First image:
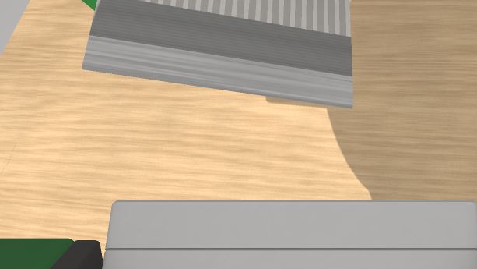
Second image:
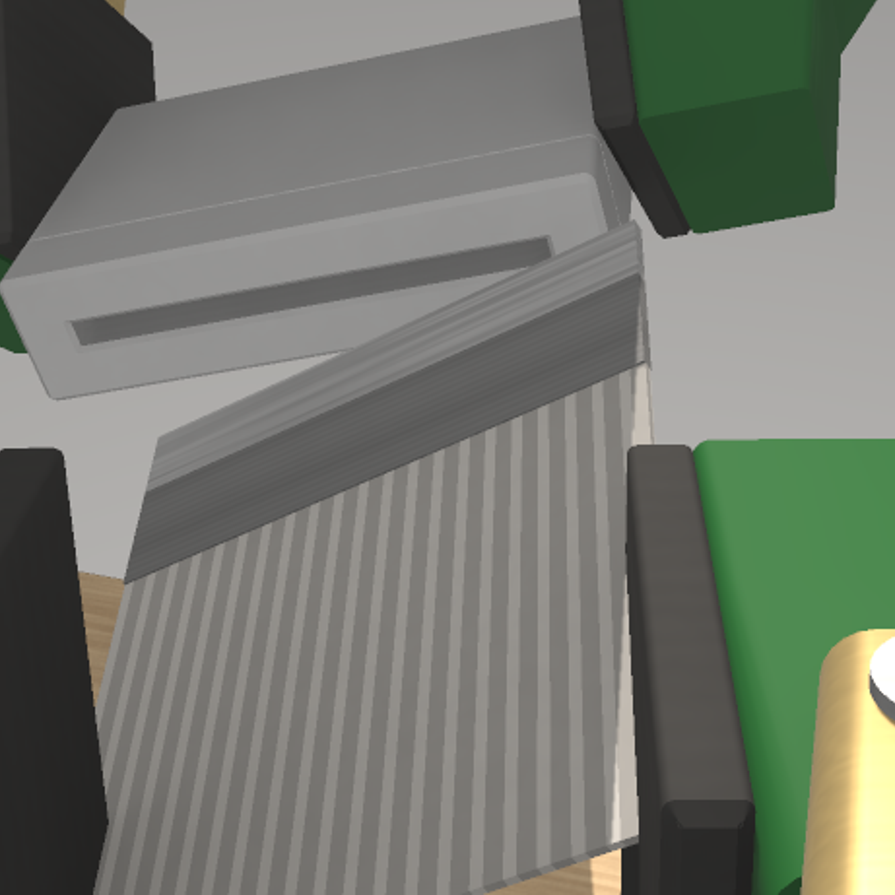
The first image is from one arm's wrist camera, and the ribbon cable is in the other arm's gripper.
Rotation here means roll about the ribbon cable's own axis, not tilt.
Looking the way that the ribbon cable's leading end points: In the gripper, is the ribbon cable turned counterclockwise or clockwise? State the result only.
counterclockwise
